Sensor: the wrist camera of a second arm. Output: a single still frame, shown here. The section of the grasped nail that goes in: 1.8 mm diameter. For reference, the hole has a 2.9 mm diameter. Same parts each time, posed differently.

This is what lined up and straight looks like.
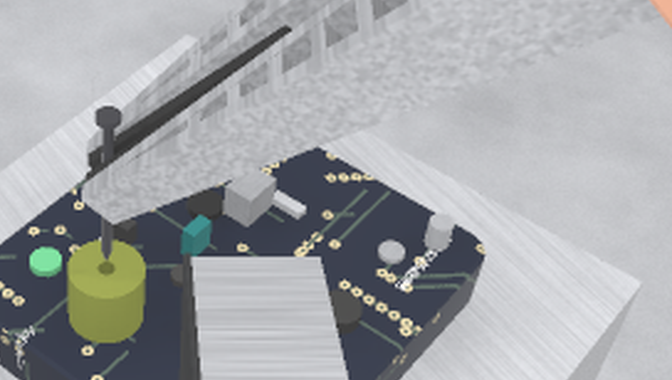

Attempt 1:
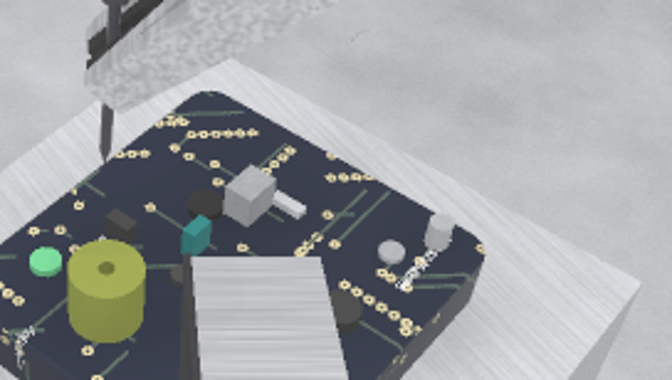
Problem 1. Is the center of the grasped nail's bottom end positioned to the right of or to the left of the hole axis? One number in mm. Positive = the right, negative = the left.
-0.5
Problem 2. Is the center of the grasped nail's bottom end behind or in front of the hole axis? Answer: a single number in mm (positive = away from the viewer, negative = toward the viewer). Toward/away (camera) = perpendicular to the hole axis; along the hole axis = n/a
0.0
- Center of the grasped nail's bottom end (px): (104,161)
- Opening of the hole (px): (106,268)
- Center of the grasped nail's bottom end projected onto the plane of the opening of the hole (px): (103,268)

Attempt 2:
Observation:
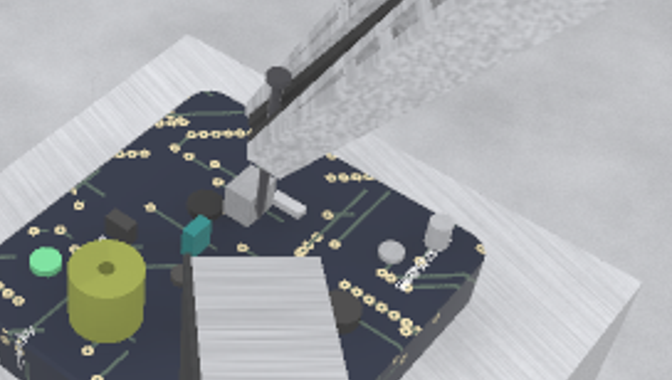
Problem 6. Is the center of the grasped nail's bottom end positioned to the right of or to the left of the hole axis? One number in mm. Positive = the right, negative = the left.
+24.9
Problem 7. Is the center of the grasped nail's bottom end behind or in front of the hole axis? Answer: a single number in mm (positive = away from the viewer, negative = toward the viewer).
+13.8
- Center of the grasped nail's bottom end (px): (258,218)
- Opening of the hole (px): (106,268)
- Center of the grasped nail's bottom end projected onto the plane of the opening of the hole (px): (258,219)

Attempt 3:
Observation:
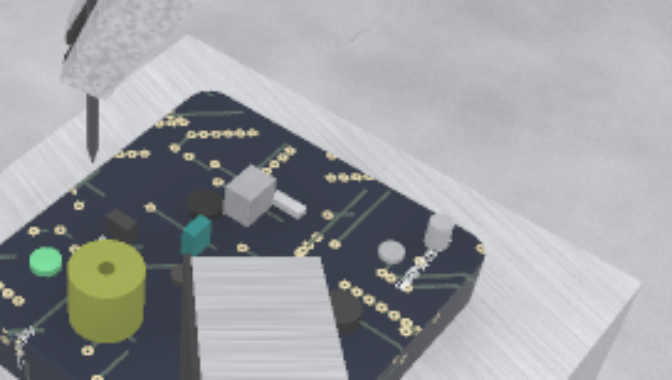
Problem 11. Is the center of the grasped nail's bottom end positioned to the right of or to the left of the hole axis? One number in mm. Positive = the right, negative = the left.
-2.3
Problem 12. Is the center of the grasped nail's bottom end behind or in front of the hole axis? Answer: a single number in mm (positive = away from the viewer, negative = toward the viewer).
+1.8
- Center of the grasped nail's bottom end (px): (92,162)
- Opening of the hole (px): (106,268)
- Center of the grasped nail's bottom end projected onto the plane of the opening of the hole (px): (92,259)

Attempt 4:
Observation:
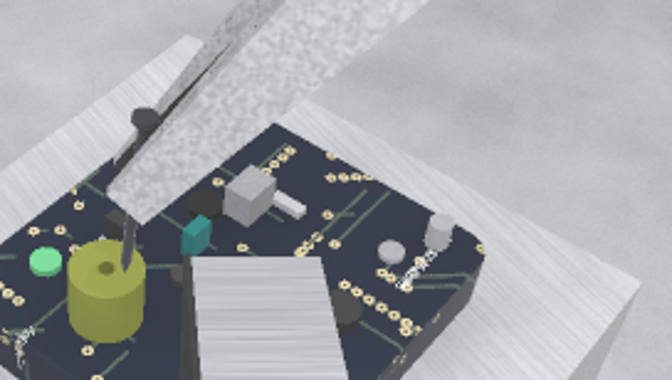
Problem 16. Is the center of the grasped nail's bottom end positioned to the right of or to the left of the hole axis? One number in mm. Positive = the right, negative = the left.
+2.9
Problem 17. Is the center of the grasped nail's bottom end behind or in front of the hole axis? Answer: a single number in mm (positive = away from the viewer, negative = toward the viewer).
-5.4
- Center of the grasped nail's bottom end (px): (124,272)
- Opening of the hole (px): (106,268)
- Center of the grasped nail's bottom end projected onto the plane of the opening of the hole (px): (123,293)

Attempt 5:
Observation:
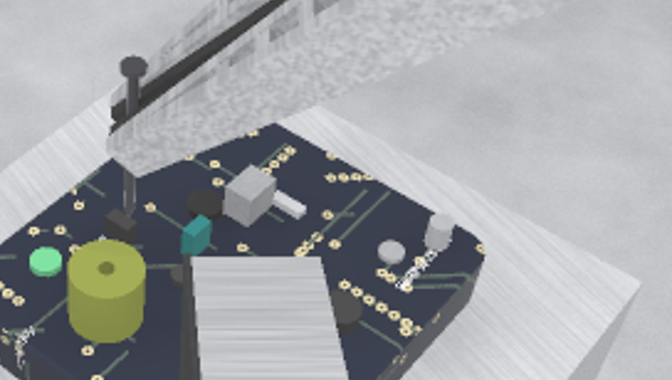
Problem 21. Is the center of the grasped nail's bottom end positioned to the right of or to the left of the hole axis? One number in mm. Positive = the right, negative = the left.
+3.5
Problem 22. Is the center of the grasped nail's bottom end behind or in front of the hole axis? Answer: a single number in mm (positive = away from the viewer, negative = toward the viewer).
+3.5
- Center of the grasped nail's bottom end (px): (129,217)
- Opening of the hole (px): (106,268)
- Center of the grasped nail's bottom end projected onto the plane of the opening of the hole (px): (127,253)

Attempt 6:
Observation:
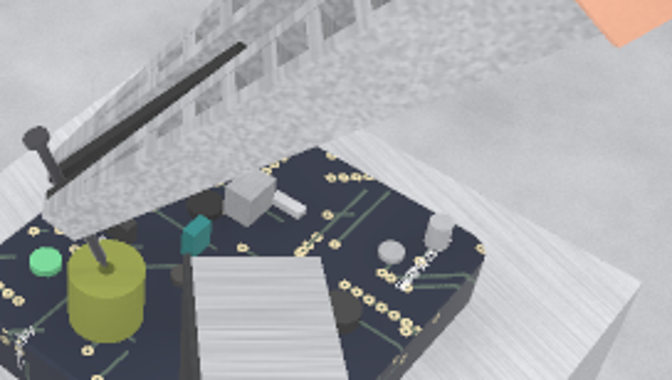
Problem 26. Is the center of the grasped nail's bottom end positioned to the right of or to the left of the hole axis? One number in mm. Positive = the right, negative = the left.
0.0
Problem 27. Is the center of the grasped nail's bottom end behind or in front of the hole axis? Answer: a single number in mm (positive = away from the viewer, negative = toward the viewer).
0.0
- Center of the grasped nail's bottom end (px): (106,267)
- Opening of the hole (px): (106,268)
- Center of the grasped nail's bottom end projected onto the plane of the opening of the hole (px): (106,268)

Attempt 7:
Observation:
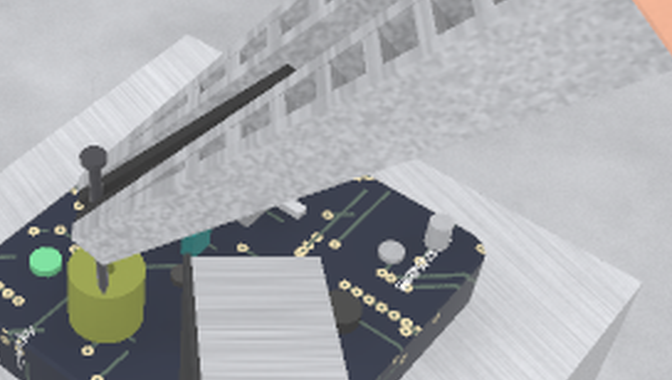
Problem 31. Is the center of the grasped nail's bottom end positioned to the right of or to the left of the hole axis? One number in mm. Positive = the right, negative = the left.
-0.4
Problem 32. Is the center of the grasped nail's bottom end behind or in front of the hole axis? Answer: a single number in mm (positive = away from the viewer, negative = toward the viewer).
-7.3
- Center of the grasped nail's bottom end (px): (103,294)
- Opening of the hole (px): (106,268)
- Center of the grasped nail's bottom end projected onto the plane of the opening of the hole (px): (103,302)
